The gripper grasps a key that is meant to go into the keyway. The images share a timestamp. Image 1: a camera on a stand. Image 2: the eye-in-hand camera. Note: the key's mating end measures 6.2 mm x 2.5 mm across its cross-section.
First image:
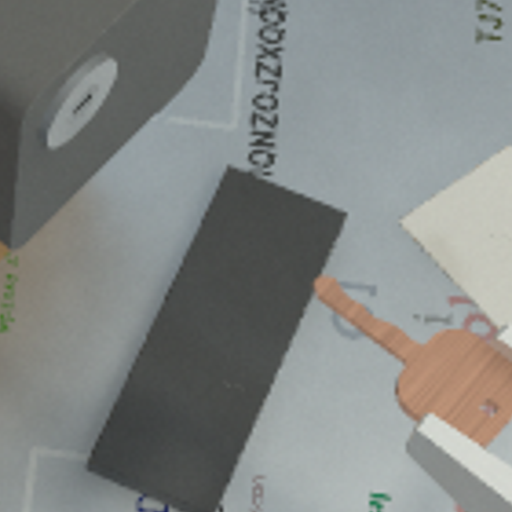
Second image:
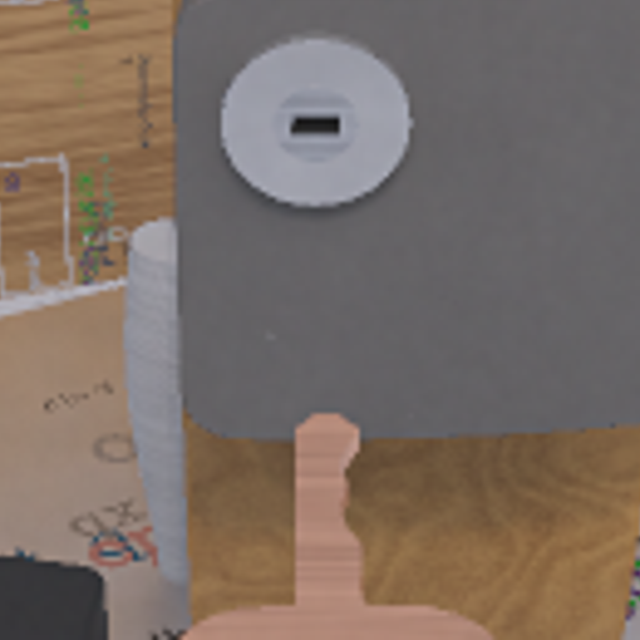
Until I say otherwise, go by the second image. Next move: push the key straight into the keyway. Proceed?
Yes. It's lined up and straight, so push it straight in.
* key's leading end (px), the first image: (316, 280)
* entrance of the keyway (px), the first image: (82, 104)
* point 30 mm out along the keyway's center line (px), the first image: (175, 174)
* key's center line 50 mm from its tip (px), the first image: (487, 409)
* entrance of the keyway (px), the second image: (315, 124)
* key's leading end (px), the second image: (326, 422)
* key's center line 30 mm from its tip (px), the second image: (334, 623)
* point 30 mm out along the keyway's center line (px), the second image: (318, 222)
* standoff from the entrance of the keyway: 74 mm
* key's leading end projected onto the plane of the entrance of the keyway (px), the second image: (316, 123)
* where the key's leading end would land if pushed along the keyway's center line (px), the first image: (83, 103)
